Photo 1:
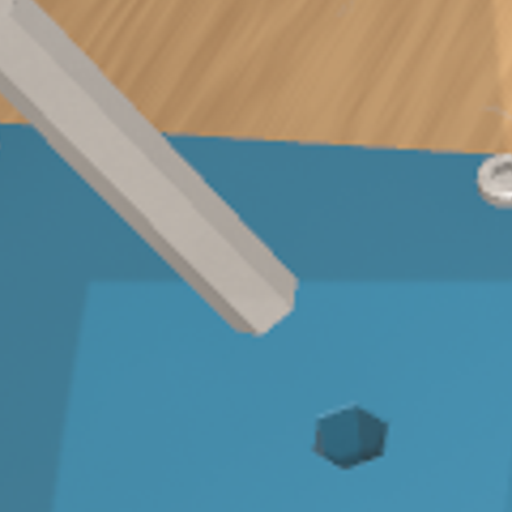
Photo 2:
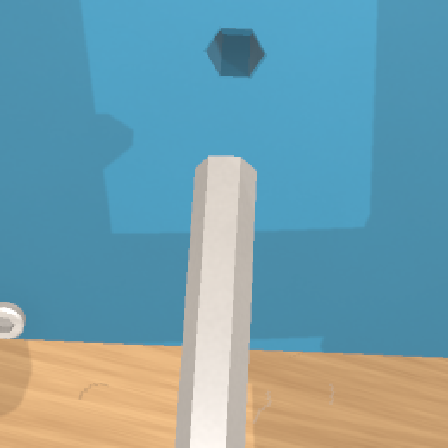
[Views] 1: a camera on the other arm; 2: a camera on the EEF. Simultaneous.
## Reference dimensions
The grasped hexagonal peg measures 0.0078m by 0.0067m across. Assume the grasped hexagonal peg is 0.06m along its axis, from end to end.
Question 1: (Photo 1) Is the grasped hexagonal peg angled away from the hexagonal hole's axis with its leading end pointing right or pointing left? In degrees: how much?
Right, 28 degrees
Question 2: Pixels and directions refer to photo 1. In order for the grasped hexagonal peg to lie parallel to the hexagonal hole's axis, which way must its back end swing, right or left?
Right
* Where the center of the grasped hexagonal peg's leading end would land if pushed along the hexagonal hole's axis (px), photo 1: (284, 427)
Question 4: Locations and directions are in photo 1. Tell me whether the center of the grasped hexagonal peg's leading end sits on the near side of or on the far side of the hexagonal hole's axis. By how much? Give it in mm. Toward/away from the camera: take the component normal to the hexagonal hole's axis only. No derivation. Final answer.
Far side, 2.1 mm
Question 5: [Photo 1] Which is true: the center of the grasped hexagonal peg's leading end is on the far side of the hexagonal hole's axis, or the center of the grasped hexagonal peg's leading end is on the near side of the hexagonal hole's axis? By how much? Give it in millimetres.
Far side, 2.1 mm
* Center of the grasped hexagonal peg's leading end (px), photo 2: (225, 170)
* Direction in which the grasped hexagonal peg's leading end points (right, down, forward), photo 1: [0.49, 0.58, 0.65]
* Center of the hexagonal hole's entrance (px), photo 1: (349, 435)
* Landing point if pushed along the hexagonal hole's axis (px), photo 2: (230, 98)
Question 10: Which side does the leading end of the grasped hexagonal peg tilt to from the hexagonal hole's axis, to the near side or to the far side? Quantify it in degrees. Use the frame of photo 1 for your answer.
Near side, 8 degrees
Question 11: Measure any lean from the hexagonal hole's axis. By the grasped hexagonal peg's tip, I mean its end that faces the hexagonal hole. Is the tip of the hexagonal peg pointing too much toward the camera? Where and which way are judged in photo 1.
Yes
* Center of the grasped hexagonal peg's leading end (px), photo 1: (265, 304)
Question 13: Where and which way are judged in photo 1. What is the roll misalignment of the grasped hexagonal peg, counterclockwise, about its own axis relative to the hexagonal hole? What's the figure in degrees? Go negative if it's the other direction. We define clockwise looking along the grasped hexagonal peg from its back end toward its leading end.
3
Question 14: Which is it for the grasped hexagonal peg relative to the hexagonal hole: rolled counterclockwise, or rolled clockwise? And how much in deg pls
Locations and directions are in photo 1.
Counterclockwise, 3 degrees
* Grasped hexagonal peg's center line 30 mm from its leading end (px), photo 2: (212, 398)
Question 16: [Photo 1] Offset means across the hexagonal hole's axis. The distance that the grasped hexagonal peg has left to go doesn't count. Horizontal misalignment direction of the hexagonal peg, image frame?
left
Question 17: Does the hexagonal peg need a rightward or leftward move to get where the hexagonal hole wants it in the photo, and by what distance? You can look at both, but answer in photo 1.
Rightward, 6.5 mm
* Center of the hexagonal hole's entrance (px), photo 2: (235, 54)
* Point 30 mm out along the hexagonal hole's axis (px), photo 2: (227, 163)
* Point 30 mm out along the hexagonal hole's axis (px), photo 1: (327, 244)
